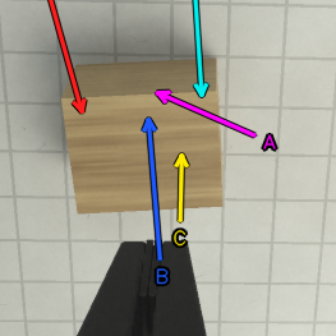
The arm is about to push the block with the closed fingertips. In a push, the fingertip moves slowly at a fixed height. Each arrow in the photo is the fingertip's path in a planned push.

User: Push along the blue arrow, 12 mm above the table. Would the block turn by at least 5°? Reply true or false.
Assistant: false
